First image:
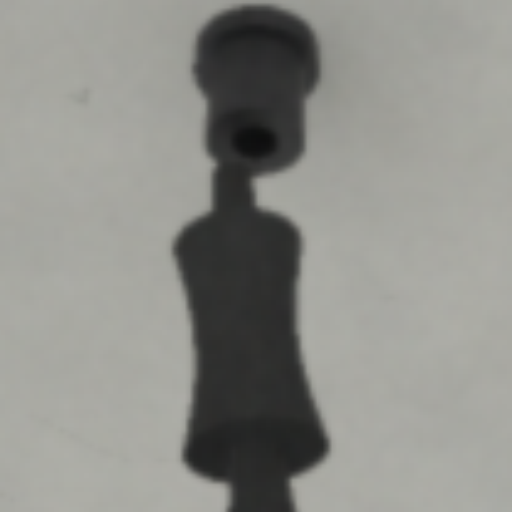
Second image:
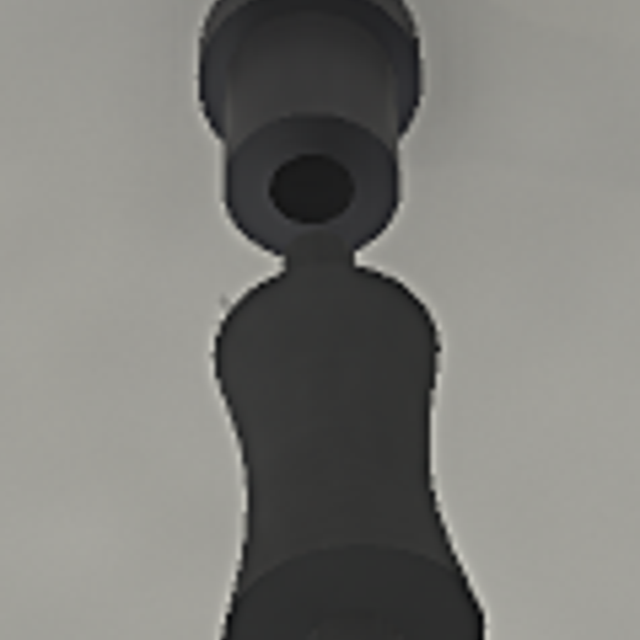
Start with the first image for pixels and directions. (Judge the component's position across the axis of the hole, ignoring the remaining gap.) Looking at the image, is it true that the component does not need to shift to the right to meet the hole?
No
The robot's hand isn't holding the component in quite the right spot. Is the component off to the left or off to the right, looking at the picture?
It's off to the left.
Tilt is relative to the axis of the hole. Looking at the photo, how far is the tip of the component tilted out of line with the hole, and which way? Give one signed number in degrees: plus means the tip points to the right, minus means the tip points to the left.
-5°
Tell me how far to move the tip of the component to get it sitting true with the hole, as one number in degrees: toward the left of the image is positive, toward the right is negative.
-5°
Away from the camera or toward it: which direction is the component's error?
Away from the camera.
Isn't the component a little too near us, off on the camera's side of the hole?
No
